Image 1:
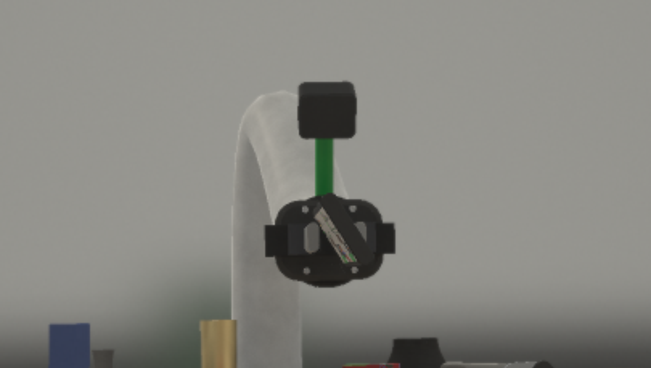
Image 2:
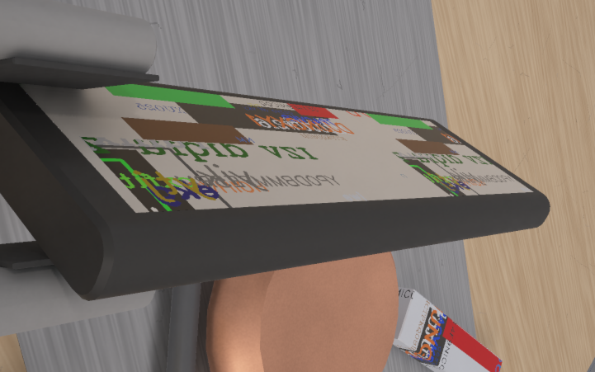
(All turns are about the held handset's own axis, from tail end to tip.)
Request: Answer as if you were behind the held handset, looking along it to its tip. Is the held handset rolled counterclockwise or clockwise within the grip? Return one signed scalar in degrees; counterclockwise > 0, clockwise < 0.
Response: -31
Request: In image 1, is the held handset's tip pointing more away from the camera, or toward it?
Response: Toward
